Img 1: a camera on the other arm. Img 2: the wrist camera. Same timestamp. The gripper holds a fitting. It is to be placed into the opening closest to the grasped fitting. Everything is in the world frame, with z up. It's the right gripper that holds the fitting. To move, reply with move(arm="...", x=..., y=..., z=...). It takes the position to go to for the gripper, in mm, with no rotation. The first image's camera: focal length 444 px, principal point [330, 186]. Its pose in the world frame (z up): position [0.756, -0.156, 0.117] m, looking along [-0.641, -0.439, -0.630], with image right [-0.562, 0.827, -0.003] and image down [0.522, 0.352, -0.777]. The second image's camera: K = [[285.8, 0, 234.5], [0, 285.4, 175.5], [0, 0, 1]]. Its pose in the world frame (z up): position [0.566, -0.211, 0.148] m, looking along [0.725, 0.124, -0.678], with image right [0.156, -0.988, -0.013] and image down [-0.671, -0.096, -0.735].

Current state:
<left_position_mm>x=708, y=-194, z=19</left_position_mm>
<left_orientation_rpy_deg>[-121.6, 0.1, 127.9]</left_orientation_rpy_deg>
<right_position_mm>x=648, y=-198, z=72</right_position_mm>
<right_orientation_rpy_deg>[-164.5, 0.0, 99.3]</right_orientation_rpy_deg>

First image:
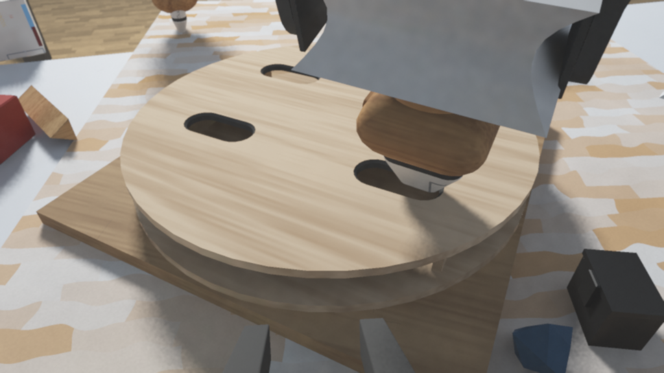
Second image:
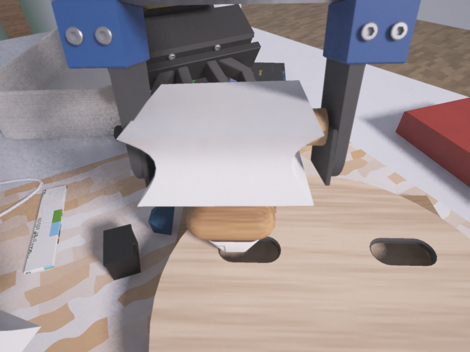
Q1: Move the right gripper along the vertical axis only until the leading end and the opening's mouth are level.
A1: move(arm="right", x=648, y=-198, z=71)
